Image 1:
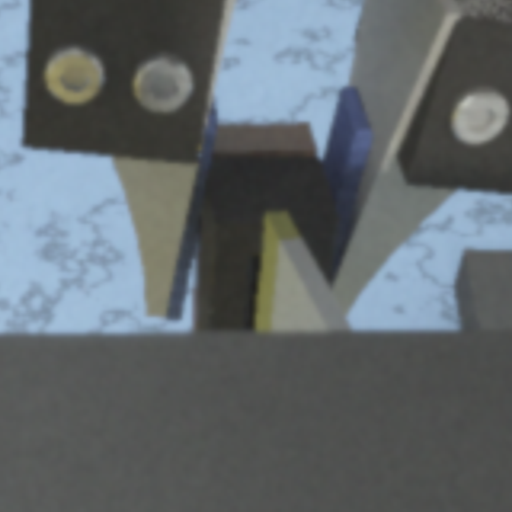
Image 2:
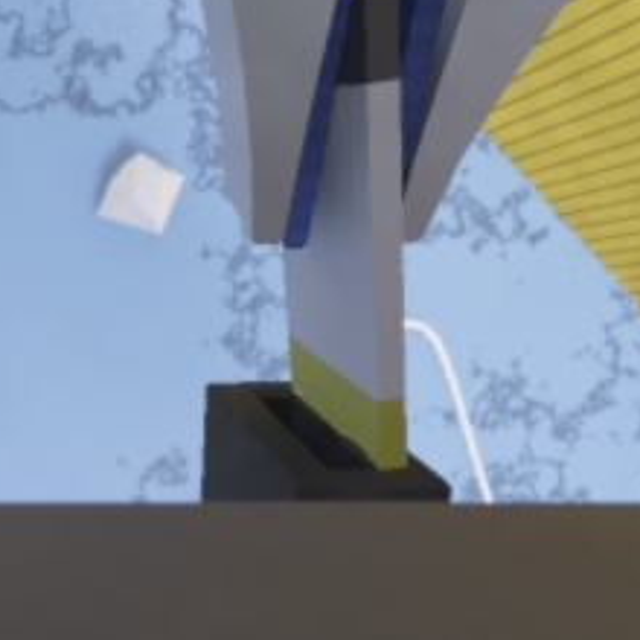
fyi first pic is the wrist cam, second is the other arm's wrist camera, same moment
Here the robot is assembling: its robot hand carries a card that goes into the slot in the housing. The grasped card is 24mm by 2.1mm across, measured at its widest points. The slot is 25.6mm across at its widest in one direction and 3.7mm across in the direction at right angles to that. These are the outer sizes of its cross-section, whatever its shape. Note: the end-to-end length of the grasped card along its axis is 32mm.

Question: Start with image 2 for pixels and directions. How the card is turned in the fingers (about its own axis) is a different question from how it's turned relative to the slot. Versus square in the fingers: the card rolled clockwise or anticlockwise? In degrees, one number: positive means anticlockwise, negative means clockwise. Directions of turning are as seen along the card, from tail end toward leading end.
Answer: 0
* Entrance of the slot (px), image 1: [263, 360]
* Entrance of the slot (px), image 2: [310, 423]
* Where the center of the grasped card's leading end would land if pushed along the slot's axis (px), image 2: [340, 446]

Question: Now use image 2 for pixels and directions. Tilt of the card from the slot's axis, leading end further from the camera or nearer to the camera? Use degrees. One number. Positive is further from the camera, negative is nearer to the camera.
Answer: 3
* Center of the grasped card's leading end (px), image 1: [265, 314]
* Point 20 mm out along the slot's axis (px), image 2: [331, 192]

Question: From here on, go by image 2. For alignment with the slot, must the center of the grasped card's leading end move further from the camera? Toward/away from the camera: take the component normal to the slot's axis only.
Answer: Yes

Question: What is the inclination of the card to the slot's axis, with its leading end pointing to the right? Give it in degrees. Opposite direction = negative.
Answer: 8

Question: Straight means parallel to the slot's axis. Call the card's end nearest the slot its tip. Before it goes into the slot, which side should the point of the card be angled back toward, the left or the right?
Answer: It should be angled back toward the left.
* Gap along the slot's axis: 1.9 mm
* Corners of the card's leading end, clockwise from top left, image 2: [292, 391], [313, 387], [407, 467], [380, 472]
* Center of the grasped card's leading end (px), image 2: [342, 424]
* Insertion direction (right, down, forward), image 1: [-0.01, -0.66, 0.75]
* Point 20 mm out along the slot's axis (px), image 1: [284, 482]
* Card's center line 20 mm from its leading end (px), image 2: [330, 176]
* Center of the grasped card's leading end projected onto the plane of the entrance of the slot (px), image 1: [263, 304]

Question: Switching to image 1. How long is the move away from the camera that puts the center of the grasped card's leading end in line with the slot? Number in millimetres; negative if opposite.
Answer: 7.2

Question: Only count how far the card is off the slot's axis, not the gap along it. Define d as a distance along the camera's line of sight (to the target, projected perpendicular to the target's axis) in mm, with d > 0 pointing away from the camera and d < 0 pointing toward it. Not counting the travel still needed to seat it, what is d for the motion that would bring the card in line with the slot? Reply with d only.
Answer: 7.2
